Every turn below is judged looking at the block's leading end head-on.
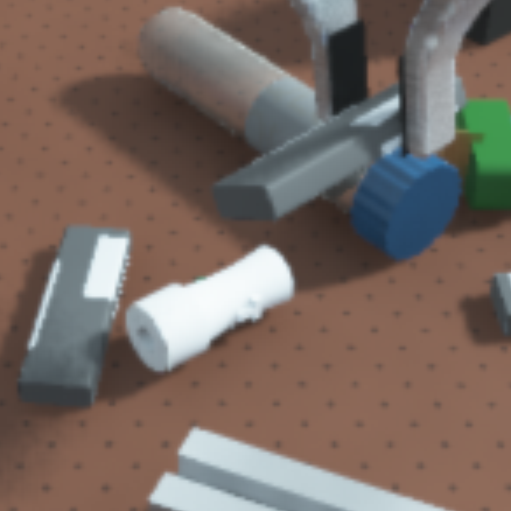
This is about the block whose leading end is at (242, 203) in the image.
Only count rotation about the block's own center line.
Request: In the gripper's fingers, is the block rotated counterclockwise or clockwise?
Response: counterclockwise

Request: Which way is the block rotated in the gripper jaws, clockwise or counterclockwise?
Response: counterclockwise
